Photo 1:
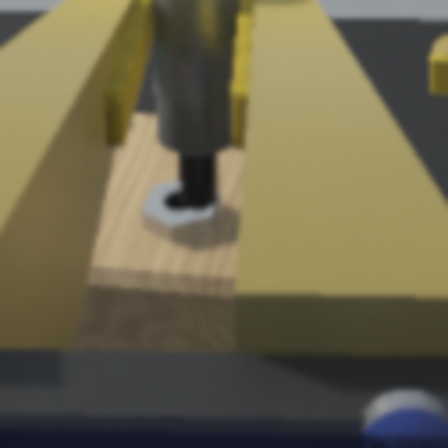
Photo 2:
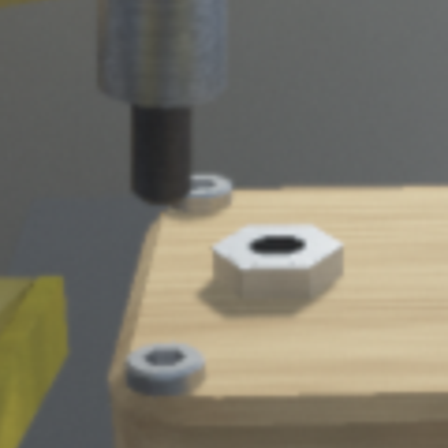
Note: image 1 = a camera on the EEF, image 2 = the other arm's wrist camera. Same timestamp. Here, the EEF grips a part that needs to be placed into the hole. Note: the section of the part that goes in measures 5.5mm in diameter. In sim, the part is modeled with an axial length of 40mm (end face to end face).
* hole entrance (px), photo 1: [181, 200]
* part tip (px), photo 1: [198, 203]
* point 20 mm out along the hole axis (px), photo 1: [169, 86]
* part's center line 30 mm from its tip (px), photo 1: [197, 6]
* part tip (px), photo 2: [161, 197]
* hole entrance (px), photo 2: [277, 245]
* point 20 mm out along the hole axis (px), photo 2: [269, 45]
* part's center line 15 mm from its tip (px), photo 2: [161, 41]
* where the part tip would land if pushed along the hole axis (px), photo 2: [166, 271]
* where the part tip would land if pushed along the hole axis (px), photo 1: [202, 245]
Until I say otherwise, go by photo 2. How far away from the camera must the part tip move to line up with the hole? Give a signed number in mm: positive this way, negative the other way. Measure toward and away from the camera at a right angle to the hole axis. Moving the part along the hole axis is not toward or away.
5
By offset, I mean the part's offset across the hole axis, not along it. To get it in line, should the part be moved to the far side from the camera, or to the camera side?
To the far side from the camera, 5 mm.
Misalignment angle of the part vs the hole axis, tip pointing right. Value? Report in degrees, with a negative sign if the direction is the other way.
-3
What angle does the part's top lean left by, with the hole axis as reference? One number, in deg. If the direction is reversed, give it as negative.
-3
